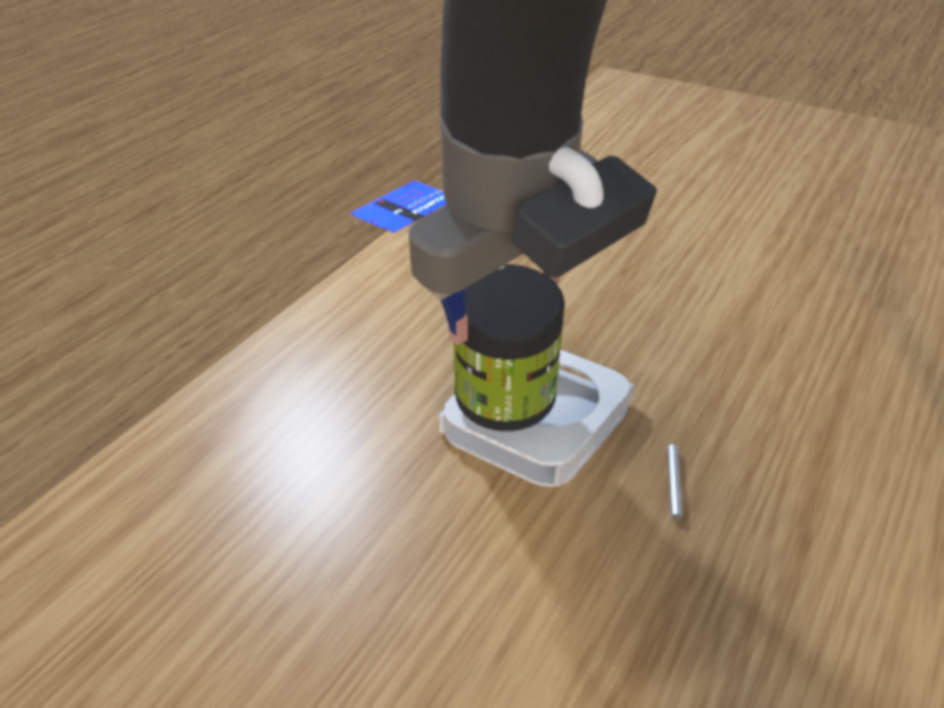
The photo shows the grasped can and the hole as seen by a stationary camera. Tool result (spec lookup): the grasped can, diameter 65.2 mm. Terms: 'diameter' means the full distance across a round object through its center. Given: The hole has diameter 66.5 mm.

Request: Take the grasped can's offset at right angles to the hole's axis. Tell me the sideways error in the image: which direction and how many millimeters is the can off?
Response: Left, 28.0 mm
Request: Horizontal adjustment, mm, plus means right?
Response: 28.0 mm
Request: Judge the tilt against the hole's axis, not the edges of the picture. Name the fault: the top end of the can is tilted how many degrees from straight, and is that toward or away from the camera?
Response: 10 degrees toward the camera
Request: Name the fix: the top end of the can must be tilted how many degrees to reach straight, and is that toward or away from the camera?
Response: 10 degrees away from the camera
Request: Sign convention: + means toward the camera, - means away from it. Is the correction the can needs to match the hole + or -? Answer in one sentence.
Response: The correction is -.
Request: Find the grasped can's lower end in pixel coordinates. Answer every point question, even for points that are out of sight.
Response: (505, 393)
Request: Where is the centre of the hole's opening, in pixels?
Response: (548, 392)
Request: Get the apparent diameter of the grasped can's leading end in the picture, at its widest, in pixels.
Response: 95 px
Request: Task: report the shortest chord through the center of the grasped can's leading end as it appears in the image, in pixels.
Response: 71 px
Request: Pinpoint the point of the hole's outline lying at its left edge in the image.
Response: (498, 389)
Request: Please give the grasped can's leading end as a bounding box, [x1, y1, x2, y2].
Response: [457, 359, 552, 430]
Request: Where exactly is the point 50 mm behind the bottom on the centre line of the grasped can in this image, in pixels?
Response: (507, 339)
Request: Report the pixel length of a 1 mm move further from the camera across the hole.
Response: 1.0
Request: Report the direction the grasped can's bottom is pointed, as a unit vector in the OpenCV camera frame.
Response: [0.01, 0.69, 0.73]
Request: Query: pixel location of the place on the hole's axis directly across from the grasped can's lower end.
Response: (549, 383)
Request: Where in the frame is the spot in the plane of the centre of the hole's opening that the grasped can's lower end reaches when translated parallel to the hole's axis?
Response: (505, 402)
